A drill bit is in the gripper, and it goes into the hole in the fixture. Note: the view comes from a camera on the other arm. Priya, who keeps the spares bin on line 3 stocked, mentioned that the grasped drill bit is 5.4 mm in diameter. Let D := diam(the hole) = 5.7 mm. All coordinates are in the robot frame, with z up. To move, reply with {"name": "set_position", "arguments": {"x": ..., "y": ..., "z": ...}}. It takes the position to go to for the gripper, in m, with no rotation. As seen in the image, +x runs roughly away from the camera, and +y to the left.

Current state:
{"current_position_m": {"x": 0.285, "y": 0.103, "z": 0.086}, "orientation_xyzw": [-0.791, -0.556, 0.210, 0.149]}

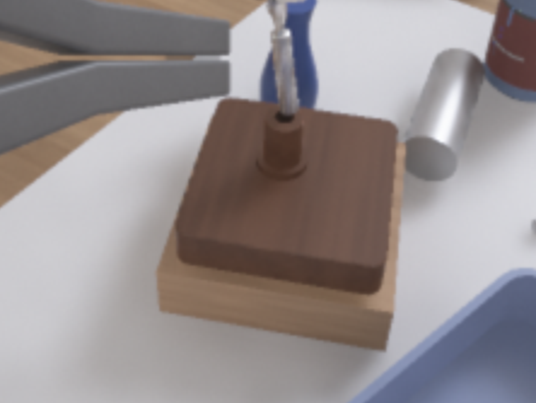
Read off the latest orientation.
[-0.791, -0.556, 0.210, 0.149]

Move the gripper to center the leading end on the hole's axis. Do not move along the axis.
{"name": "set_position", "arguments": {"x": 0.283, "y": 0.104, "z": 0.086}}

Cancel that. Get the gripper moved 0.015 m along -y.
{"name": "set_position", "arguments": {"x": 0.285, "y": 0.088, "z": 0.086}}
